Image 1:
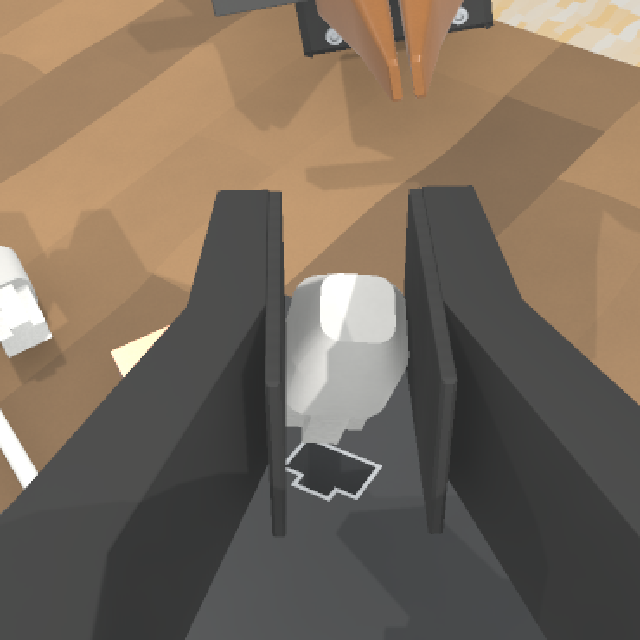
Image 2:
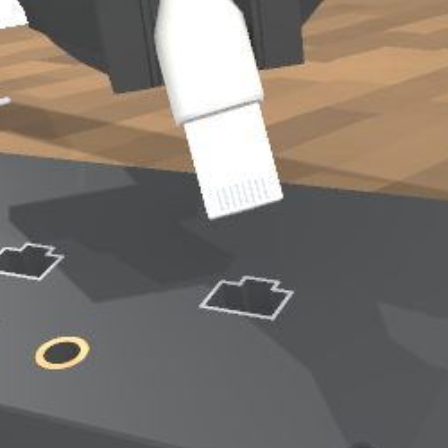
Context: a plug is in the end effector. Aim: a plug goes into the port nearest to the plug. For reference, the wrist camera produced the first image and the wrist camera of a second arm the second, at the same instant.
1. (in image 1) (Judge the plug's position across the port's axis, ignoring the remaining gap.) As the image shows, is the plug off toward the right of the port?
No
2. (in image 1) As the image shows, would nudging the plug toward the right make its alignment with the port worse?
No
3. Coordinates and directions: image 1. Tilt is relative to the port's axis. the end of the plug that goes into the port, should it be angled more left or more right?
right
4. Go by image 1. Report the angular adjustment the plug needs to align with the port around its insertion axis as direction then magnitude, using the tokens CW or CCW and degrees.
CW 31
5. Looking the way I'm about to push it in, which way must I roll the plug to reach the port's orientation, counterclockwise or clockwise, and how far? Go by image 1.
Clockwise, 31°.
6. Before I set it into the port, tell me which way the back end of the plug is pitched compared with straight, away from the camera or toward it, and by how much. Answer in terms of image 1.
Toward the camera by 31°
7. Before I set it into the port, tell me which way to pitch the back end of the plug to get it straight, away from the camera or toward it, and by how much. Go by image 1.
Away from the camera by 31°
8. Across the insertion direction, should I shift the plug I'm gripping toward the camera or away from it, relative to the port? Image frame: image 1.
I should shift it away from the camera.
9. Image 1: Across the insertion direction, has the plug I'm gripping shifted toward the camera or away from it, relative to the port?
It has shifted toward the camera.
